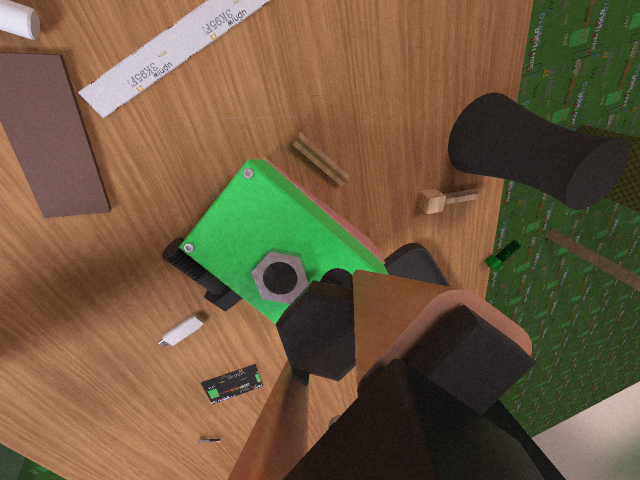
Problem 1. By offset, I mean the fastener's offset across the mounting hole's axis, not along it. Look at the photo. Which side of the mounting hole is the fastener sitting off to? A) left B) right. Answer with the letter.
B
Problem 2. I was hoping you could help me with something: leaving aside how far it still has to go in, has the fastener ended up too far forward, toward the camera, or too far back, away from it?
forward
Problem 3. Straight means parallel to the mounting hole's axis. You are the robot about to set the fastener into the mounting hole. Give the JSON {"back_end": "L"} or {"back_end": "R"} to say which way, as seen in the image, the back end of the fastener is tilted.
{"back_end": "L"}
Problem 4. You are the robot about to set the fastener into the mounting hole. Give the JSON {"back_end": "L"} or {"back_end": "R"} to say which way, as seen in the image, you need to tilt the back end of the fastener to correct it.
{"back_end": "R"}
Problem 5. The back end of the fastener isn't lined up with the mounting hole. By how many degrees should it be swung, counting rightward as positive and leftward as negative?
+7°
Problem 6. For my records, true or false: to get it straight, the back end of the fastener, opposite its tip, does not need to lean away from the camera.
False
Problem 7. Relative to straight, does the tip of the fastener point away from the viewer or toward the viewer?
away
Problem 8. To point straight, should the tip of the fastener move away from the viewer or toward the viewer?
toward
